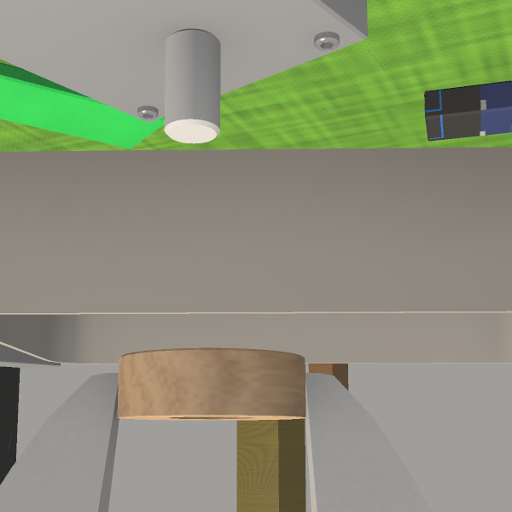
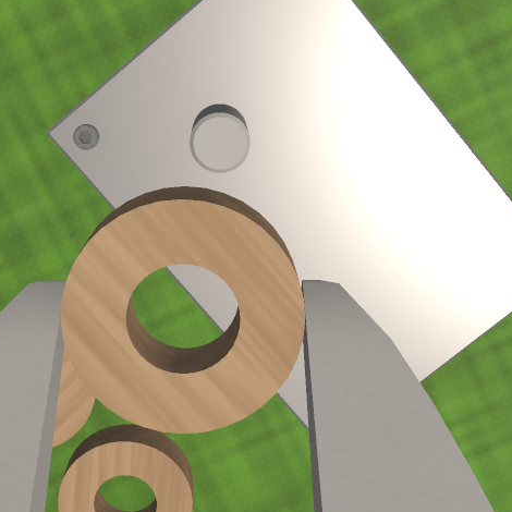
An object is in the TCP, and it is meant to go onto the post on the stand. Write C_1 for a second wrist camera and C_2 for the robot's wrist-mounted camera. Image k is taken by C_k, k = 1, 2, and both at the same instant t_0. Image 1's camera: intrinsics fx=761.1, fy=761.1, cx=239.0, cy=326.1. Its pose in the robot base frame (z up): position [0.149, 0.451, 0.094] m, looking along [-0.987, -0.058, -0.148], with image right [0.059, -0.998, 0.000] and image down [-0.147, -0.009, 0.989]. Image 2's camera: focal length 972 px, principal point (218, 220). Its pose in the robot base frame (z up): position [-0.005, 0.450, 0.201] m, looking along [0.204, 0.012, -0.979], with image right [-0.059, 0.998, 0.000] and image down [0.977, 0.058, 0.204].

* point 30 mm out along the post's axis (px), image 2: (220, 171)
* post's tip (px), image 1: (192, 134)
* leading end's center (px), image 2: (185, 297)
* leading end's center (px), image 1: (212, 358)
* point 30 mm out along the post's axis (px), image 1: (190, 295)
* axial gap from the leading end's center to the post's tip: 42.8 mm
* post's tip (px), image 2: (219, 143)
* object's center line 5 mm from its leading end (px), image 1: (212, 390)
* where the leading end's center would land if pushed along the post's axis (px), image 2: (193, 227)
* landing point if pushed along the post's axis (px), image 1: (213, 99)

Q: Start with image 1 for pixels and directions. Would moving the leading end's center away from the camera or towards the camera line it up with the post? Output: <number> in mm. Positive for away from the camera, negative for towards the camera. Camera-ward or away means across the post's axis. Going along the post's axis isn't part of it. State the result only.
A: 14.5

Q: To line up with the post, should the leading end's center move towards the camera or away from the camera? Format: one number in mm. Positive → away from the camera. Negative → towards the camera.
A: 14.5
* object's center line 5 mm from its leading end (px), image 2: (184, 309)

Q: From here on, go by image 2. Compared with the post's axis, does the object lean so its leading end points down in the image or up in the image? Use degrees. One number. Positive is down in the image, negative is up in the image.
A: 0.1
